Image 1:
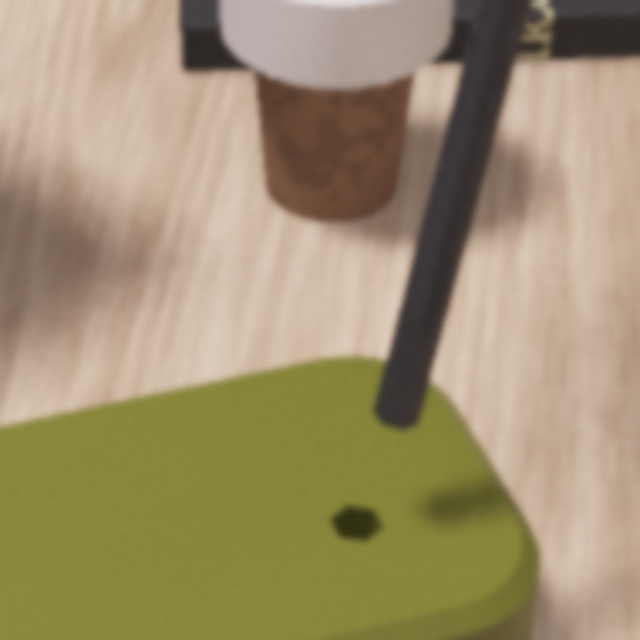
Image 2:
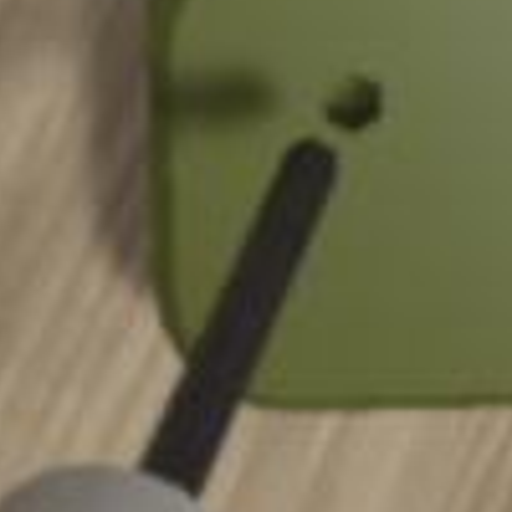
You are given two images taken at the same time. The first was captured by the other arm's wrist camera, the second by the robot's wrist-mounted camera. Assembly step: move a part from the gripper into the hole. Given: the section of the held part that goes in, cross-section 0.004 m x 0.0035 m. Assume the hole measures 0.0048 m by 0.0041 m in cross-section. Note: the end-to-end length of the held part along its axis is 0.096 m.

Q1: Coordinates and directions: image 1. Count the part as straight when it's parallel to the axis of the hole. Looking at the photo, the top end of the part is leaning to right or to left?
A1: right
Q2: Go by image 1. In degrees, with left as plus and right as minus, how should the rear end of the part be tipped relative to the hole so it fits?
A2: +10°
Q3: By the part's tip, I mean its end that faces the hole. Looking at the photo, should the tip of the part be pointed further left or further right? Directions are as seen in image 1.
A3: It should be pointed further right.
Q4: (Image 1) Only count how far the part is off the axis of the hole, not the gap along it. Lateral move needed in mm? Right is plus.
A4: -2.8 mm
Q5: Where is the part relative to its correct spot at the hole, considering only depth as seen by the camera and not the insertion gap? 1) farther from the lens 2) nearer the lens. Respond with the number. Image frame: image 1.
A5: 1
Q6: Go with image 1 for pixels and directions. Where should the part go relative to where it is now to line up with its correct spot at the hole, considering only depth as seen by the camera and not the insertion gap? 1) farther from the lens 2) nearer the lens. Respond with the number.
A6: 2
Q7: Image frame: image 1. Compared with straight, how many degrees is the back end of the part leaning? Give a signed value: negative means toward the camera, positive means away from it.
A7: +16°
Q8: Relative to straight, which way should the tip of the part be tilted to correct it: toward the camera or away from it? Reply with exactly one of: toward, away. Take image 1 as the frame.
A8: away
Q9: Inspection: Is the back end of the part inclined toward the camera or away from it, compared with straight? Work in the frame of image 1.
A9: The back end is inclined 16° away from the camera.
